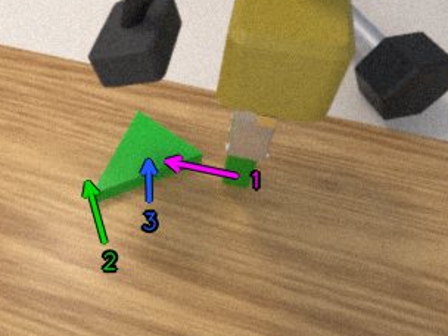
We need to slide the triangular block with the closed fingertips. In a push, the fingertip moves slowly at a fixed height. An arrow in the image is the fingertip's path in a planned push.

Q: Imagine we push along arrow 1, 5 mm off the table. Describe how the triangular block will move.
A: It slides, and turns counterclockwise by about 10° (seen from above).
